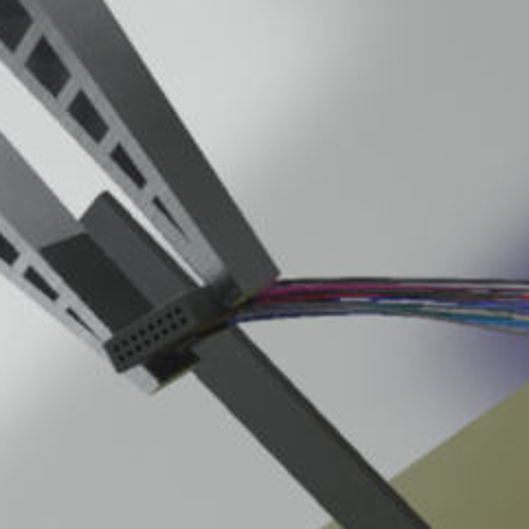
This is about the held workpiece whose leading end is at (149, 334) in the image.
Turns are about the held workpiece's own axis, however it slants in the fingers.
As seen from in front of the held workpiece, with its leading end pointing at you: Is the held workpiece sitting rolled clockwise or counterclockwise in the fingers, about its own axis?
Clockwise
